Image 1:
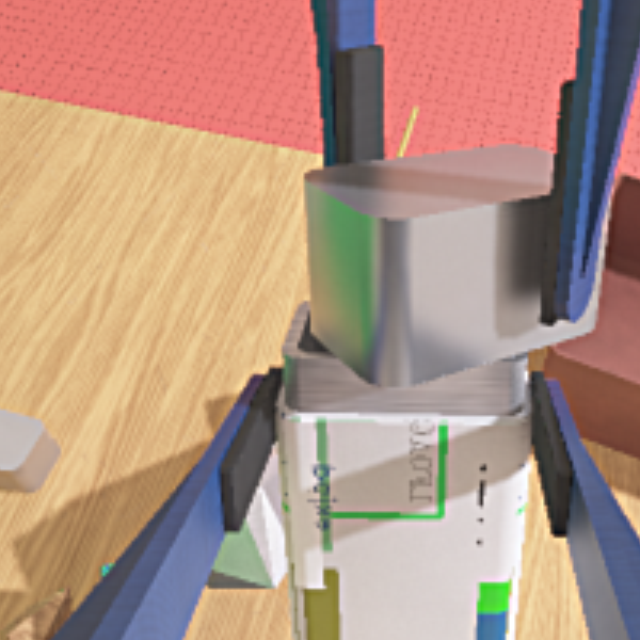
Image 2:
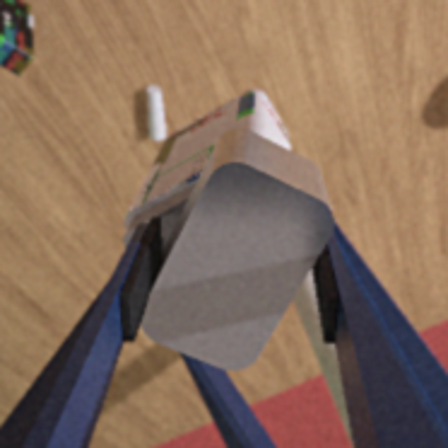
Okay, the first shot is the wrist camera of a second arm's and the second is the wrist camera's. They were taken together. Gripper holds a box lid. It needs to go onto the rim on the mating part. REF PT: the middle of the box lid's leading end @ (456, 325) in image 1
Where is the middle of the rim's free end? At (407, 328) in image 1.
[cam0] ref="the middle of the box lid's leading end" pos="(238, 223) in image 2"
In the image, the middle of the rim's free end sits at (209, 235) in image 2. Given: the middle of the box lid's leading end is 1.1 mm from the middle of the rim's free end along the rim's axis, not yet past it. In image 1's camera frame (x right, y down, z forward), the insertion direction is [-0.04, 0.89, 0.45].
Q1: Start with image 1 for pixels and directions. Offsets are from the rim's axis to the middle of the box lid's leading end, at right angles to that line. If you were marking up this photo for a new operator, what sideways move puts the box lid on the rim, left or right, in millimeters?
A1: Left, 8.9 mm

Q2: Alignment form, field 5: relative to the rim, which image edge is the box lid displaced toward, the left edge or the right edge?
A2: Right edge

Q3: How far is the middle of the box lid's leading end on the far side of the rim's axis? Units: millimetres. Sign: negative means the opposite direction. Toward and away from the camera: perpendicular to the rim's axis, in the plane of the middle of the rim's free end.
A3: -0.5

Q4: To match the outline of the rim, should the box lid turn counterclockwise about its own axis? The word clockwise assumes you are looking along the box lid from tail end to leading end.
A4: no

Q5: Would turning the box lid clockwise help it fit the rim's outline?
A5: Yes.

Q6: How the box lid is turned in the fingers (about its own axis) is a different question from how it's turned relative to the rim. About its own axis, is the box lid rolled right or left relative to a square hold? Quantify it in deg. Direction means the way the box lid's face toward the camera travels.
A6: 26 deg left
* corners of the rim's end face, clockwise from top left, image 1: (300, 299), (518, 304), (529, 362), (278, 357)
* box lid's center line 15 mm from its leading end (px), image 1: (459, 247)
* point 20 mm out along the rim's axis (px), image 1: (408, 223)
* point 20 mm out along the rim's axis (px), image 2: (202, 271)
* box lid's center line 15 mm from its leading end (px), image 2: (236, 248)
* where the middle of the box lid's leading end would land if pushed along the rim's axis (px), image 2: (238, 221)
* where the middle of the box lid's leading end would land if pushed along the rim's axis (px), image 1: (456, 331)

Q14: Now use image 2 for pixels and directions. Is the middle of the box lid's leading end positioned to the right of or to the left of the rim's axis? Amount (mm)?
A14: 7.3 mm right

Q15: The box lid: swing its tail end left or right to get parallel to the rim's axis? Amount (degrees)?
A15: 0 deg
